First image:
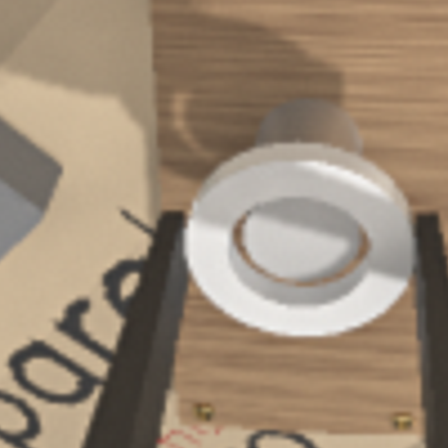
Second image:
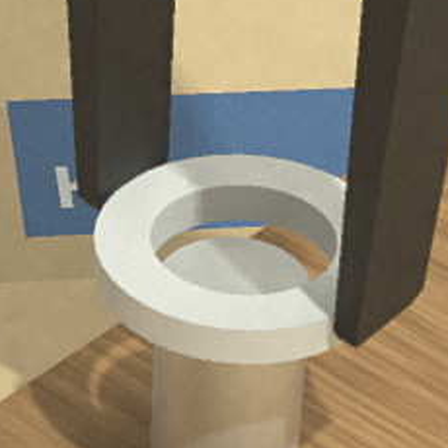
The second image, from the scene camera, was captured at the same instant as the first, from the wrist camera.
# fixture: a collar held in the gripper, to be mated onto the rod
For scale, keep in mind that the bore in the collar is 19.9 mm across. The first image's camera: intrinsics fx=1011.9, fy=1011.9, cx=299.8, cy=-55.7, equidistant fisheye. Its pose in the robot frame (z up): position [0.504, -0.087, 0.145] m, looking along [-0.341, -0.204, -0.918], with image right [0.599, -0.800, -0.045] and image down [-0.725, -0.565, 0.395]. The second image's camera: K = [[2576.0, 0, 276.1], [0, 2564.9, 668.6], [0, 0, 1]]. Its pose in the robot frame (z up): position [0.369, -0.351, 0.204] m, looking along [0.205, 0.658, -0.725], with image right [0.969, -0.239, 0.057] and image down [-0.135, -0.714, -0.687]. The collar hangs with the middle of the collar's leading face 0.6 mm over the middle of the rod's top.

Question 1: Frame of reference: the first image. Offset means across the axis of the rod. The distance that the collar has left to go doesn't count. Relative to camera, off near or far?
Near
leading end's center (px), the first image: (301, 233)
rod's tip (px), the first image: (301, 238)
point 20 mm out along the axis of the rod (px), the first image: (294, 338)
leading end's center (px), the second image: (242, 274)
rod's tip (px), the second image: (233, 284)
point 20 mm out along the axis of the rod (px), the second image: (242, 127)
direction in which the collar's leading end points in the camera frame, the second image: [-0.05, 0.71, 0.71]
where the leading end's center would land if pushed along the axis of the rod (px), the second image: (241, 278)
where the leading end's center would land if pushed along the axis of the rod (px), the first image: (301, 231)

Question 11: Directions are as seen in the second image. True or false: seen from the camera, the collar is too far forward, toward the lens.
False

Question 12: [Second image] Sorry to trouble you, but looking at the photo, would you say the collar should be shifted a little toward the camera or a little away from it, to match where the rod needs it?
toward
